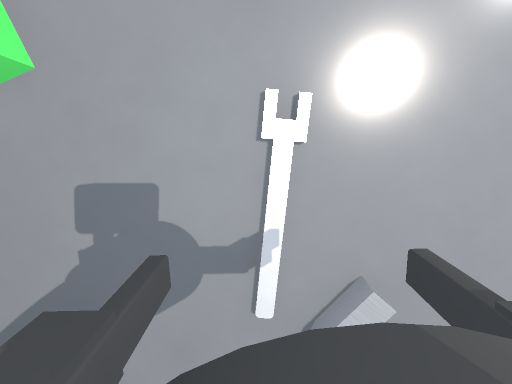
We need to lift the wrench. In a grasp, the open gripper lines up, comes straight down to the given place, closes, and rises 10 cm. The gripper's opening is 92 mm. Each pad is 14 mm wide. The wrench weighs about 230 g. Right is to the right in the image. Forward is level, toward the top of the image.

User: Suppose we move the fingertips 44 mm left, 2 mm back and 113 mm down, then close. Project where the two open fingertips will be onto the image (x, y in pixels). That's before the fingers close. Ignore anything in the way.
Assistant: (159, 206) and (274, 203)

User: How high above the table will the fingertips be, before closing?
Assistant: 7 mm

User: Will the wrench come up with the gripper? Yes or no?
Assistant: No

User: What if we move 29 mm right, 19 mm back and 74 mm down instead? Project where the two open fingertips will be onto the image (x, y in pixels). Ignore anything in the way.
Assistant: (250, 245) and (389, 242)

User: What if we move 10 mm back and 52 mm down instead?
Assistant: (199, 244) and (357, 240)

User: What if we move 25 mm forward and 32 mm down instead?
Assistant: (187, 193) and (376, 188)

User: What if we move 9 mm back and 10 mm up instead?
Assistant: (163, 306) and (417, 300)
